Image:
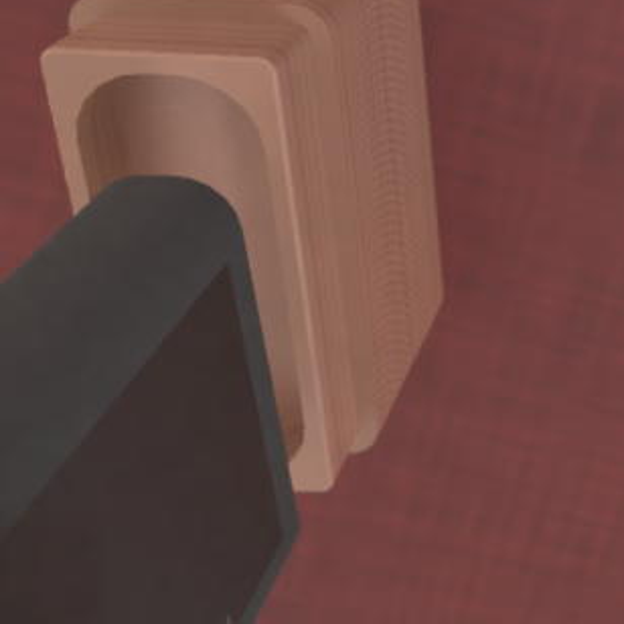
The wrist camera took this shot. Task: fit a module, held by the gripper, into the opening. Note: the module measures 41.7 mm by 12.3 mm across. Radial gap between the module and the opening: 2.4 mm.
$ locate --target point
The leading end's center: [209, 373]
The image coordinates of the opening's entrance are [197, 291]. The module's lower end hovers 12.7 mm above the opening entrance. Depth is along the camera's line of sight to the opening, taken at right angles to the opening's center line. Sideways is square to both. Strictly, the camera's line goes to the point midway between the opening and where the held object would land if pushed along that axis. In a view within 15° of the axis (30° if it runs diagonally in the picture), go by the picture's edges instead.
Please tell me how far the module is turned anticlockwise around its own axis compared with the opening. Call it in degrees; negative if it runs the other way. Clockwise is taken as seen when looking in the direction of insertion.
2.0
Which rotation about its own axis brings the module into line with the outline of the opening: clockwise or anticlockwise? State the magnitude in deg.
Clockwise, 2.0 degrees
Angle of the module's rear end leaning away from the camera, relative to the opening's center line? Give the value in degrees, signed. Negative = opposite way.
-0.3
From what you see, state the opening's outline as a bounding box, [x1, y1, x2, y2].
[78, 74, 303, 477]
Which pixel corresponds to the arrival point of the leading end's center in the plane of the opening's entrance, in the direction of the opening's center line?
[263, 298]
